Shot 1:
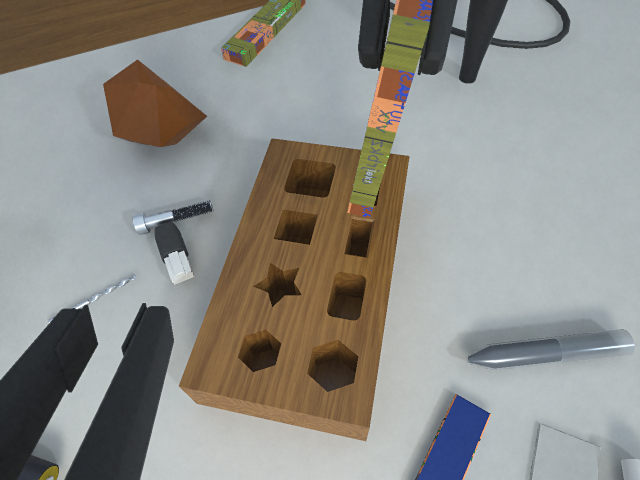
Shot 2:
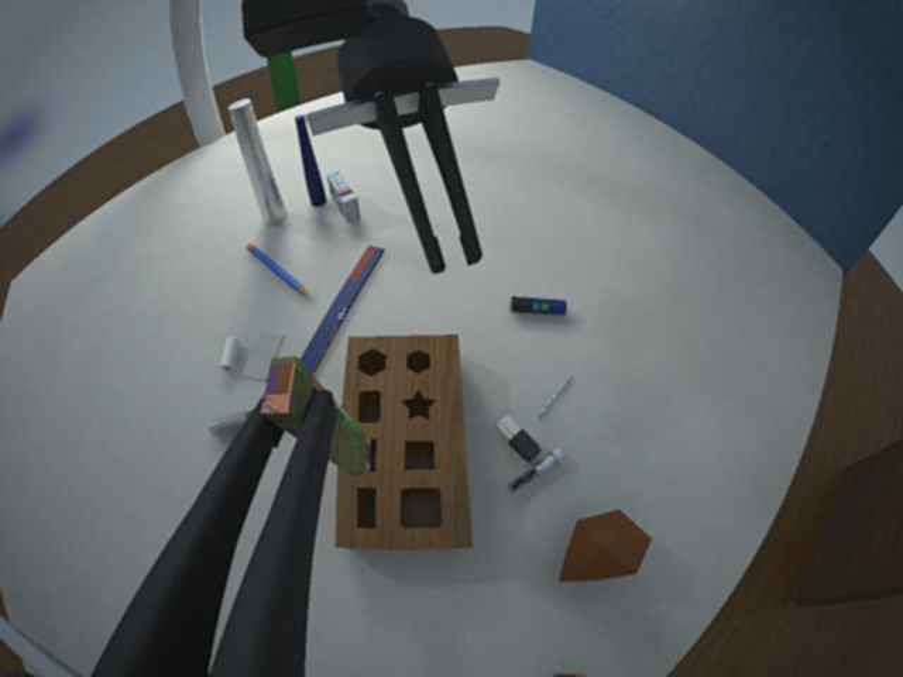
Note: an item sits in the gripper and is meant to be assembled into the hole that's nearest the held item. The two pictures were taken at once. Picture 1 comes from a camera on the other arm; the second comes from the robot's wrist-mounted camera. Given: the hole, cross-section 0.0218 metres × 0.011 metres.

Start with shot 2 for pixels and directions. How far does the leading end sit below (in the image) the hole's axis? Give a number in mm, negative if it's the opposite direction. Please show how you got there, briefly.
Leading end at (360, 456), hole at (367, 455)
Gap along the axis ≈ 23.6 mm
Pushed straight in, it lands at (367, 465)
Its miss has a component of 10.3 px down in the image
Scale that way ≈ 1.51 px/mm
Offset = 10.3 / 1.51 = 6.8 mm
Answer: +6.8
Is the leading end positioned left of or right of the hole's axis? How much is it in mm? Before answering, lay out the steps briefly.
Leading end at (360, 456), hole at (367, 455)
Gap along the axis ≈ 23.6 mm
Pushed straight in, it lands at (367, 465)
Its miss has a component of 0.9 px right
Scale that way ≈ 1.55 px/mm
Offset = 0.9 / 1.55 = 0.6 mm
Answer: 0.6 mm right
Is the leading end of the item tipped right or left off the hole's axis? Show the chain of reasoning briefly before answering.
Leading end at (360, 456)
50 mm back along its center line: (327, 428)
If it were straight, that would be at (340, 429)
The difference has a component of 12.9 px left
At about 2.11 px/mm, that's 12.9 / 2.11 = 6.1 mm
Its tail end leans asin(6.1 / 50) = 7° that way, so its leading end points right
Answer: Right
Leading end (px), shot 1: (362, 197)
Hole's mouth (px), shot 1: (358, 236)
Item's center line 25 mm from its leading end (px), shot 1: (371, 162)
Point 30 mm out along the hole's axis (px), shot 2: (358, 442)
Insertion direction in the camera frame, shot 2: [-0.04, 0.54, 0.84]
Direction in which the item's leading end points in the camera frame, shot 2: [0.08, 0.53, 0.84]
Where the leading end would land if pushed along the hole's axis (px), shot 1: (360, 225)
